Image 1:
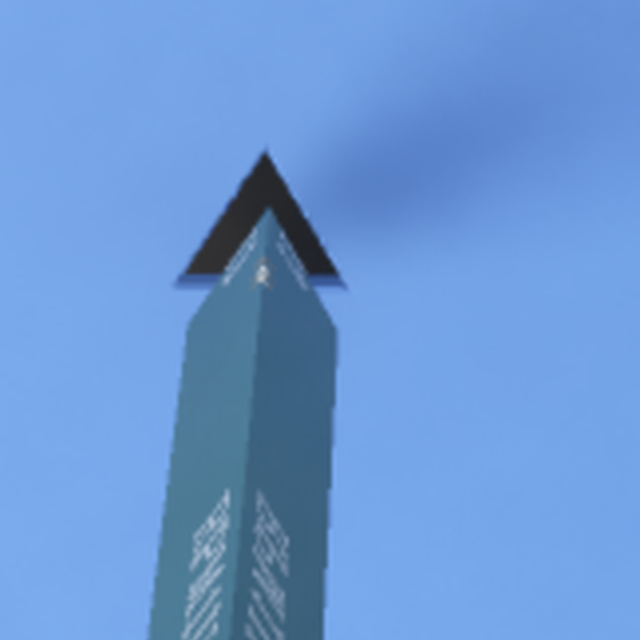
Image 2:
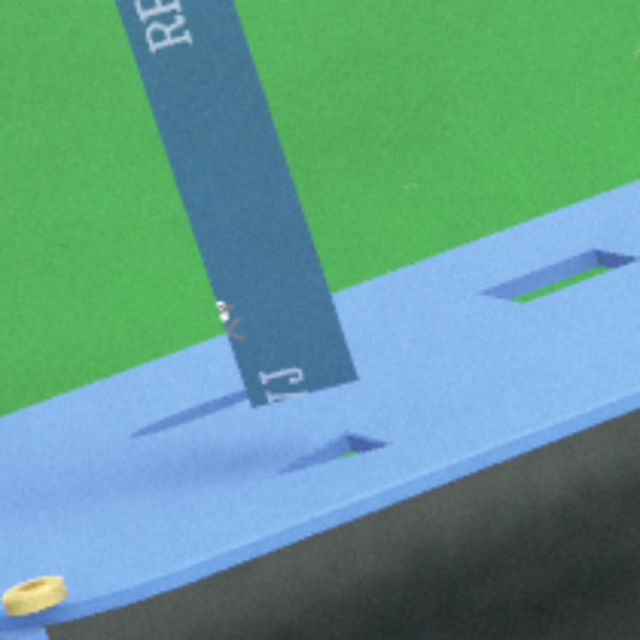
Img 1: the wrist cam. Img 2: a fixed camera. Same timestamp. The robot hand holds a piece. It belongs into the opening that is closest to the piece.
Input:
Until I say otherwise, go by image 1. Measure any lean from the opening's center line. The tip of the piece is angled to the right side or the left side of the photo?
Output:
It is angled to the right side.

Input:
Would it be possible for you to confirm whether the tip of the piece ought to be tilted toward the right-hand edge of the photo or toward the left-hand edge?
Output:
It ought to be tilted toward the left-hand edge.
